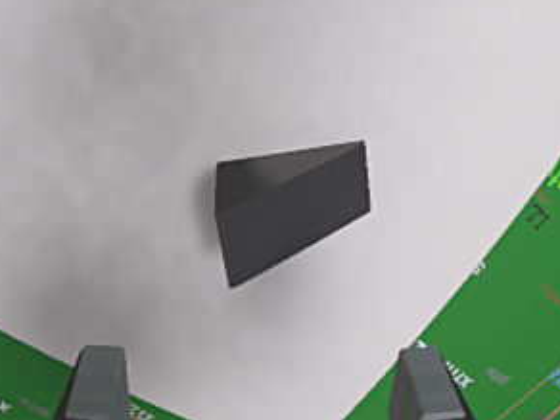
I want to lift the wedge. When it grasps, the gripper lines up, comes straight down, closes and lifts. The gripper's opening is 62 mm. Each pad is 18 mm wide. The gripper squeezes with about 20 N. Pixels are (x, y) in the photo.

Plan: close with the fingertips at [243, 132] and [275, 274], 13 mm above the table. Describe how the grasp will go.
It's held firmly, and lifts cleanly.
